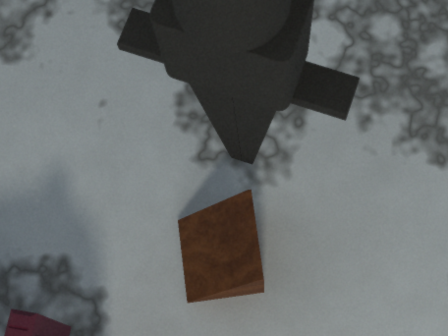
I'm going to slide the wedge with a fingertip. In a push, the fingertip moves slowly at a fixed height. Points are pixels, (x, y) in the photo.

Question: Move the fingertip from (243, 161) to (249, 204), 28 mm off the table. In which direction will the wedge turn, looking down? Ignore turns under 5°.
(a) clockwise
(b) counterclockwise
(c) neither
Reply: a
